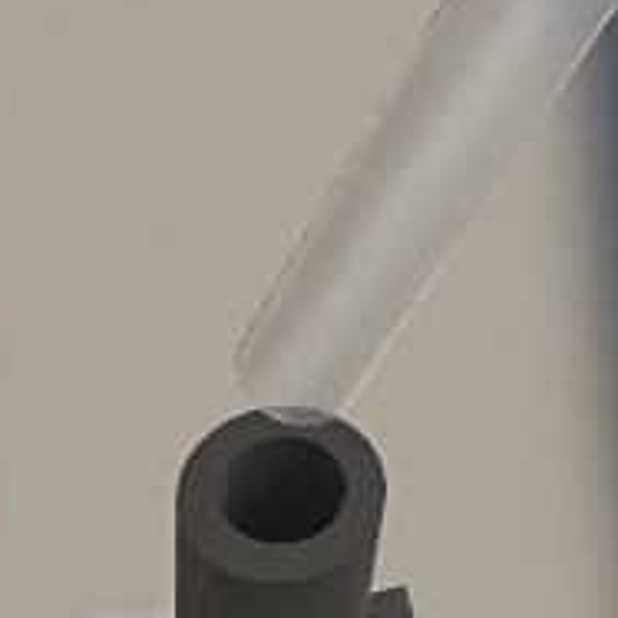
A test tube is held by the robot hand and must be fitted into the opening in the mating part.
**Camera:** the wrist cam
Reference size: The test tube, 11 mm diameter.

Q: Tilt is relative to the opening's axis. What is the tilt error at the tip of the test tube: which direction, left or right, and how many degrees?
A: Left, 19°

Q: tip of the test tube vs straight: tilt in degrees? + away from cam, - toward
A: -2°
